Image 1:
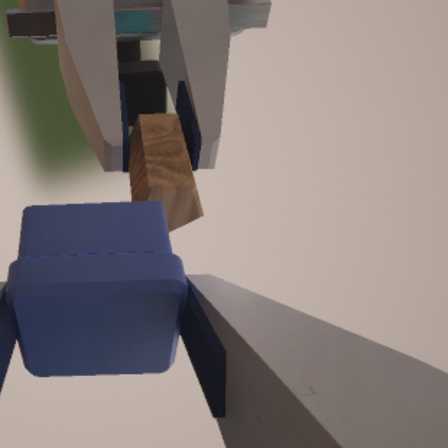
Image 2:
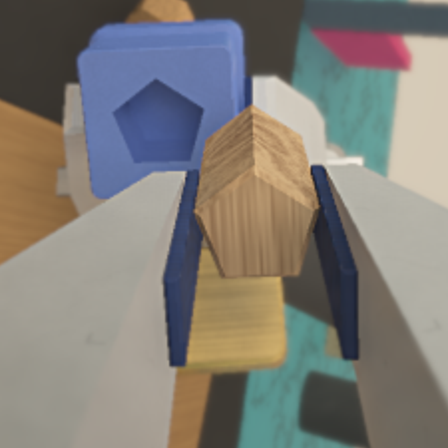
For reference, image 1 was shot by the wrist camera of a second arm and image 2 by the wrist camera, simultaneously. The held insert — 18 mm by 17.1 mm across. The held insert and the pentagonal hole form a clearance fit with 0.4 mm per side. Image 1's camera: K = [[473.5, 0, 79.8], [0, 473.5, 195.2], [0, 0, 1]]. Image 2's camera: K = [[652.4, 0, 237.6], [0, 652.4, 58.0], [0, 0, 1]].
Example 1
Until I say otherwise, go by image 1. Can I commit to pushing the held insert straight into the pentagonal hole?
Not yet. Shift the held insert 19.5 mm left and 0.7 mm farther from the camera. Then guide it straight in.
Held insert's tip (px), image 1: x=169, y=210
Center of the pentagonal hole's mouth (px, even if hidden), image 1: x=94, y=249
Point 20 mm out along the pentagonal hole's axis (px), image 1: x=92, y=192
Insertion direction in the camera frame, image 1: [0.01, 0.69, -0.72]
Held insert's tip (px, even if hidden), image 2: x=254, y=150
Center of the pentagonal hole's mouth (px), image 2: x=159, y=125
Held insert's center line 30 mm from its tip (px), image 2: x=257, y=219
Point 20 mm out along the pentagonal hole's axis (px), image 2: x=142, y=161
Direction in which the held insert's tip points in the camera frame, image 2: [0.01, -0.20, 0.98]
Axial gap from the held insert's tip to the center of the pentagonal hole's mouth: 9.2 mm
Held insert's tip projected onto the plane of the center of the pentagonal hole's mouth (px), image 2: x=254, y=134
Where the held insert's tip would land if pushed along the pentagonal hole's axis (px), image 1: x=175, y=238
